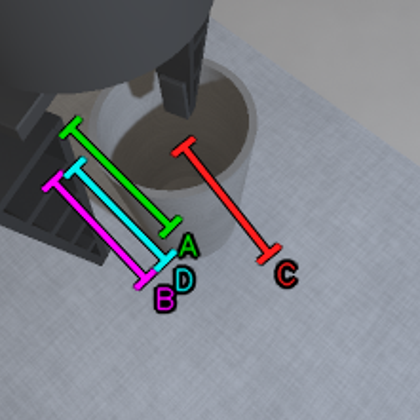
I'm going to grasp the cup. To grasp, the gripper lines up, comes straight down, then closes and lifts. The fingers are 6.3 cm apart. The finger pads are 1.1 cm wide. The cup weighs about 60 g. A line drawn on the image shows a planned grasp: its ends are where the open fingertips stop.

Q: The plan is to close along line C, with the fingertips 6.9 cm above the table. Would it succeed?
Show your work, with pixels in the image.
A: Open fingertips: (183, 146) and (269, 254)
Way in: clear.
The fingers overlap it by 2.6 cm from their tips.
Width at the pads: 0.7 cm
Once gripped, the pads press on it about 5° from head-on.
Weight: about 60 g
Center of mass: (183, 176), 3.2 cm horizontally from the middle of where it's gripped
The pads can hold that.
Answer: Yes.
